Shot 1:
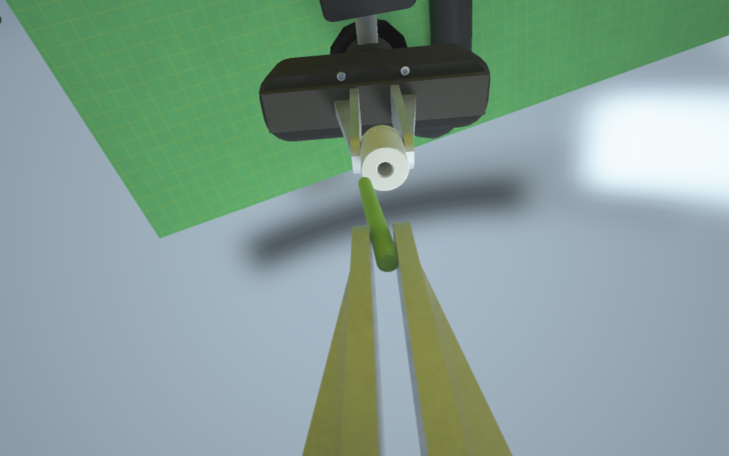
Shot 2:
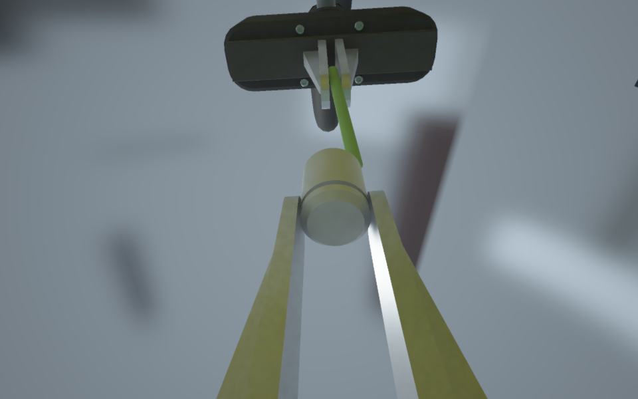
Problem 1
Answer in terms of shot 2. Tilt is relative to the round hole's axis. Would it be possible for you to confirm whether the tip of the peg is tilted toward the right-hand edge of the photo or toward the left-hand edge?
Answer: It is tilted toward the right-hand edge.

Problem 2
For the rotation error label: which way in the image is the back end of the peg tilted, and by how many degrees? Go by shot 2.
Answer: Left, 3°

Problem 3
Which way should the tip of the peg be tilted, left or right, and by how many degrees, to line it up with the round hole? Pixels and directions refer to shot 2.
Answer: Left, 3 degrees

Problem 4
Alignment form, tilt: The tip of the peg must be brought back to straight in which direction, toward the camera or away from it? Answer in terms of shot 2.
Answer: The tip must be brought back 13° toward the camera.

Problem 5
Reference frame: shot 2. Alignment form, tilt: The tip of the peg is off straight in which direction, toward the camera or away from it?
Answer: The tip is off straight by 13° away from the camera.

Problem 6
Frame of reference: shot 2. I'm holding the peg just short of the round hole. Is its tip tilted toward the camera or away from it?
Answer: Away from the camera.

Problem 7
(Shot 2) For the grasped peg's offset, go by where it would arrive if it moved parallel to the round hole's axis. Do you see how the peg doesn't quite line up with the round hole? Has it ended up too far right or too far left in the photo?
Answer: It's ended up too far right.

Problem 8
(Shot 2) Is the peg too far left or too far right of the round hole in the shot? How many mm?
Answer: Right, 7.3 mm

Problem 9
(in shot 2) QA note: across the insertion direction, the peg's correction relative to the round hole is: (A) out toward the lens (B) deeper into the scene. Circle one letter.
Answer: A

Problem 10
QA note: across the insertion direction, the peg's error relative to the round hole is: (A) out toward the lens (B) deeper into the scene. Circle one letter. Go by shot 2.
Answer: B

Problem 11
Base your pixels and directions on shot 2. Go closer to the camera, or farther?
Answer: Closer.
